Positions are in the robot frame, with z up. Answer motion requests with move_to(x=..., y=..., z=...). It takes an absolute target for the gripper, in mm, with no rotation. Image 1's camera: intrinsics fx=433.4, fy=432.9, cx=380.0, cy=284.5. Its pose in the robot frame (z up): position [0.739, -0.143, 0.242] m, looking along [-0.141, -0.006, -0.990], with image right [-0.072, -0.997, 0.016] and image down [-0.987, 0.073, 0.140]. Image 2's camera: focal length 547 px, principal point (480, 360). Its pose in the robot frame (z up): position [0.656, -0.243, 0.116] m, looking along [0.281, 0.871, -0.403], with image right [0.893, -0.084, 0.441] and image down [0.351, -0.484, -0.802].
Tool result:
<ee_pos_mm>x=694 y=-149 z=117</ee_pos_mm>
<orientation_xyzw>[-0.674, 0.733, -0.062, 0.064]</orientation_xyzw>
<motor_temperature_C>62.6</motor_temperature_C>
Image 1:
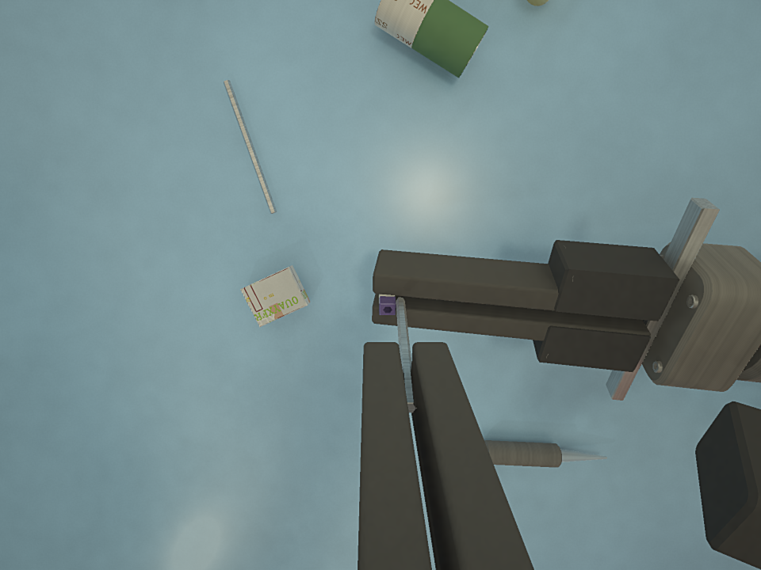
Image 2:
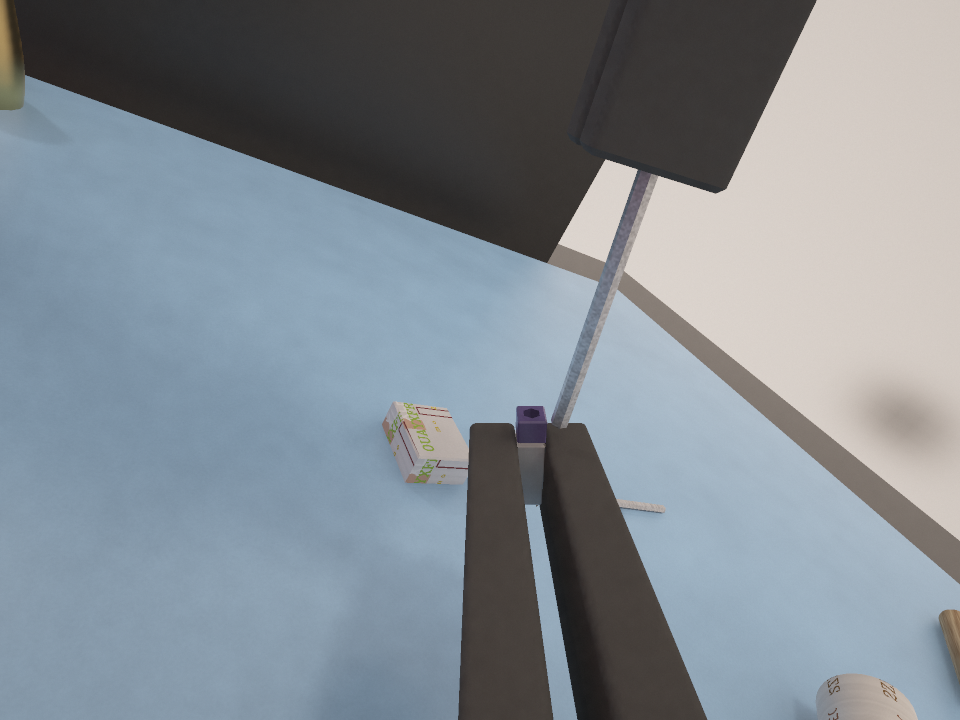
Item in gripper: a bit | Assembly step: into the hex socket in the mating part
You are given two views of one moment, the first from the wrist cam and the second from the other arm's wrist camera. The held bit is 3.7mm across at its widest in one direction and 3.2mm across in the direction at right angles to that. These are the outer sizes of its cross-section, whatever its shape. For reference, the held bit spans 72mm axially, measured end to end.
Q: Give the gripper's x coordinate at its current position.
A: 694

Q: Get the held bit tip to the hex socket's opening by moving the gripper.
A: move_to(x=690, y=-144, z=114)

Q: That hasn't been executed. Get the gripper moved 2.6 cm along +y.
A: move_to(x=694, y=-123, z=117)
